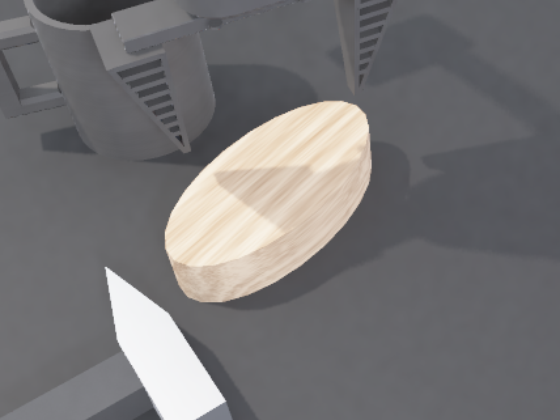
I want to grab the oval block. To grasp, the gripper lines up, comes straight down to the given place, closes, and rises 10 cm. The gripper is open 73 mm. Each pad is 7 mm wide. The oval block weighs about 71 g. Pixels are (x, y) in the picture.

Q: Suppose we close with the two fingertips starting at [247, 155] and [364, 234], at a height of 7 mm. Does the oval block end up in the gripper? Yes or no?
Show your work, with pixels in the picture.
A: Way in: clear.
The fingers overlap it by 18 mm from their tips.
Width at the pads: 53 mm
Once gripped, the pads press on it head-on.
Weight: about 71 g
Center of mass: [275, 196], 12 mm horizontally from the middle of where it's gripped
The pads can hold that.
Answer: Yes
